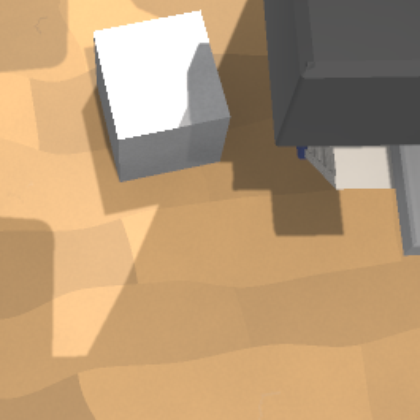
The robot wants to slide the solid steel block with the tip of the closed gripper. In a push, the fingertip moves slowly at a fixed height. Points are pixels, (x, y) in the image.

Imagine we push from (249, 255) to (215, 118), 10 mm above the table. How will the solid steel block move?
It slides, and turns counterclockwise by about 35° (seen from above).
